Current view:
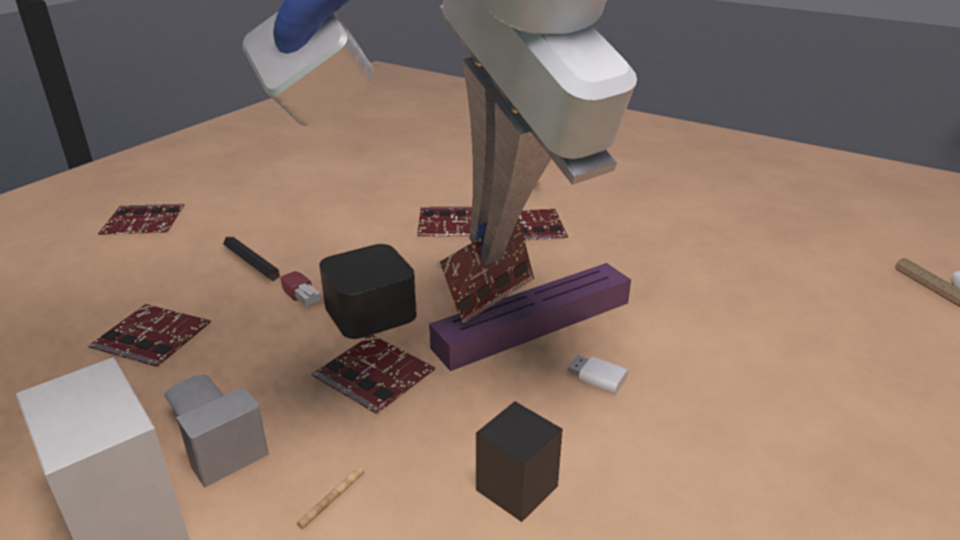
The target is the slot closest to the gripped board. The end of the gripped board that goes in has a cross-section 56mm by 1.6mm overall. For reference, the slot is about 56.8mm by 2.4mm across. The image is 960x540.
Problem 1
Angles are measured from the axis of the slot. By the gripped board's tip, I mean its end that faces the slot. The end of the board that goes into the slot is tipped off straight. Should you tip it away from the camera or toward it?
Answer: toward
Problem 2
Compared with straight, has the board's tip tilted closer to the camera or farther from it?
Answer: Farther from the camera.
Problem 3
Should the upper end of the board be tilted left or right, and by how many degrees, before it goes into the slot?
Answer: Right, 13 degrees
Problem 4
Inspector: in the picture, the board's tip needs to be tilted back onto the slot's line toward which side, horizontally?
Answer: Left
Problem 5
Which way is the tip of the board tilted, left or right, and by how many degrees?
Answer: Right, 13 degrees
